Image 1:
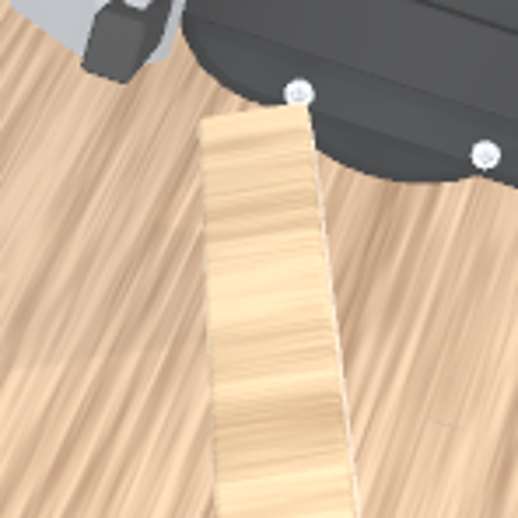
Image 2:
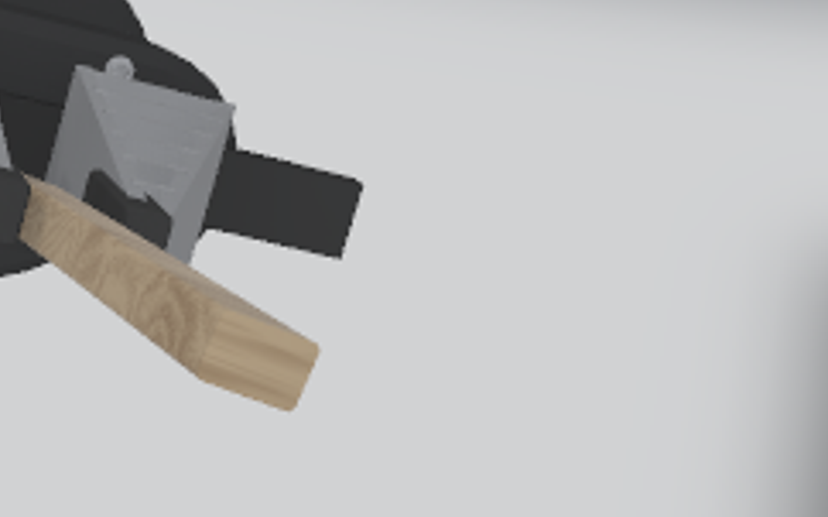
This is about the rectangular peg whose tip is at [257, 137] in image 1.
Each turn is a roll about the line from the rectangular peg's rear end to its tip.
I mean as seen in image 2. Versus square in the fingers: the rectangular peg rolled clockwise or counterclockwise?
Clockwise
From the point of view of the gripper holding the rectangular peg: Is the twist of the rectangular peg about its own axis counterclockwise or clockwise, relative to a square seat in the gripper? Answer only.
Counterclockwise
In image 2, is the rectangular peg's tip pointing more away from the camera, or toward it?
Toward
